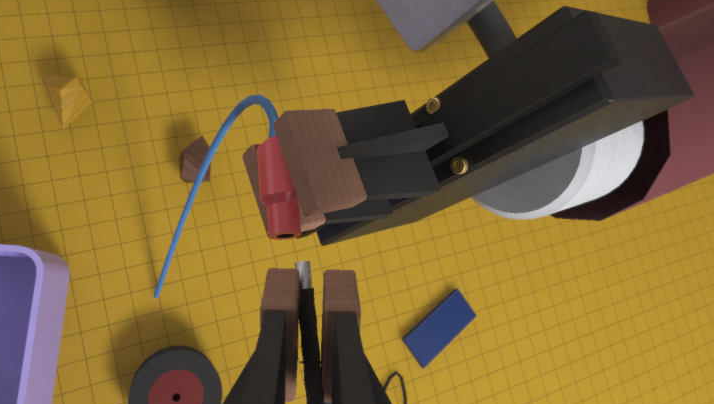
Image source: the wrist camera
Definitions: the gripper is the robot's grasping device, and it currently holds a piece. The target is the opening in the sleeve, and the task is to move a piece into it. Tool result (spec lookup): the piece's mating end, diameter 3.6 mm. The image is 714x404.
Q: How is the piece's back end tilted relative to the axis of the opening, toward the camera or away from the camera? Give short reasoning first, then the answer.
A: Tip at (302, 261)
30 mm back along its center line: (314, 398)
If it were straight, that would be at (314, 400)
The difference has a component of 1.0 px away from the camera
At about 0.48 px/mm, that's 1.0 / 0.48 = 2.1 mm
Its back end leans asin(2.1 / 30) = 4° that way, so its tip points toward the camera
Answer: away
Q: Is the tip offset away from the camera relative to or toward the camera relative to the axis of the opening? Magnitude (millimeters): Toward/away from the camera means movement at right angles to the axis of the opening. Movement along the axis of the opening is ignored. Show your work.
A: Tip at (302, 261), opening at (285, 235)
Gap along the axis ≈ 6.7 mm
Pushed straight in, it lands at (299, 234)
Its miss has a component of 0.5 px toward the camera
Scale that way ≈ 0.95 px/mm
Offset = 0.5 / 0.95 = 0.5 mm
Answer: toward, 0.5 mm
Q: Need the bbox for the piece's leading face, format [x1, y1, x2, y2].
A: [294, 260, 309, 263]
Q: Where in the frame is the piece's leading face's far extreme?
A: (302, 262)
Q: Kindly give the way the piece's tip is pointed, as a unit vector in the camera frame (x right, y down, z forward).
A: [-0.10, -0.97, 0.24]
